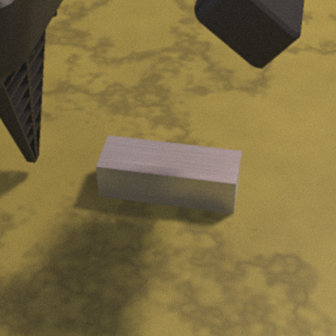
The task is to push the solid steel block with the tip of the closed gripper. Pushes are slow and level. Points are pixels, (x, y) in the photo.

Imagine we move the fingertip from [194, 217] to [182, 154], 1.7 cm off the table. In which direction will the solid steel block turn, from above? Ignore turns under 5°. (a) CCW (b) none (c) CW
a
